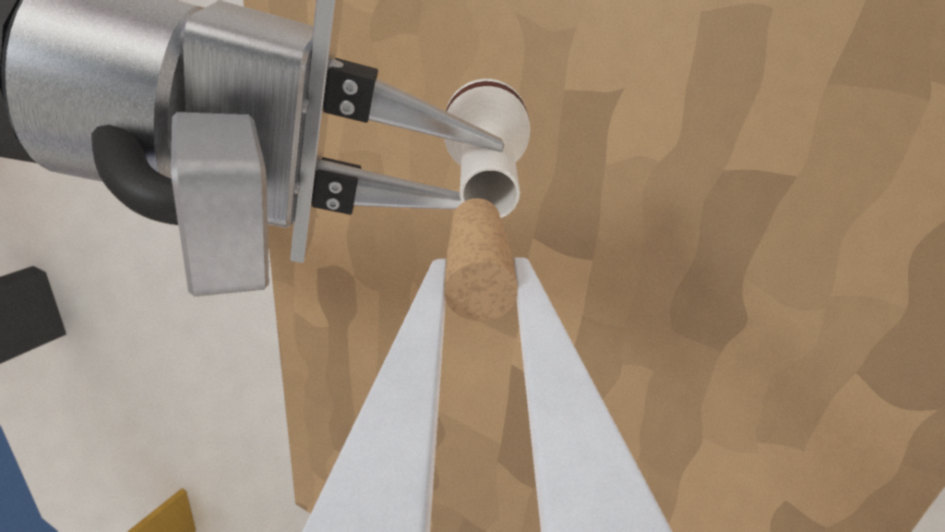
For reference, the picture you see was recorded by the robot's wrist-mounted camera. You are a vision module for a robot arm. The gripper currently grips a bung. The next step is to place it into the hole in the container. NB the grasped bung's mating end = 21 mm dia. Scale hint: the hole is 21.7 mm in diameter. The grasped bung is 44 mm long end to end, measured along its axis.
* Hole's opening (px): (489, 194)
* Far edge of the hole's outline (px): (490, 217)
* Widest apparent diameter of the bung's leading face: 48 px
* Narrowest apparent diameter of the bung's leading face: 41 px
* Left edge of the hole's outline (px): (463, 195)
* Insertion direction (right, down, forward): [0.00, -0.58, 0.82]
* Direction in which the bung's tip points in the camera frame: [-0.03, -0.56, 0.83]
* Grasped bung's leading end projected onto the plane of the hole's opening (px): (476, 192)
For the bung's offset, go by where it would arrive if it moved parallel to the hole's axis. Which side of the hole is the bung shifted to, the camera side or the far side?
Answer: The camera side, 1.3 mm.
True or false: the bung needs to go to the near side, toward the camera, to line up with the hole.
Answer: False
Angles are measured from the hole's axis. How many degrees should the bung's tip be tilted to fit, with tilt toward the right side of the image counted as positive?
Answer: 2°
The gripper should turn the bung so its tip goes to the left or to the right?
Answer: So the tip goes to the right.
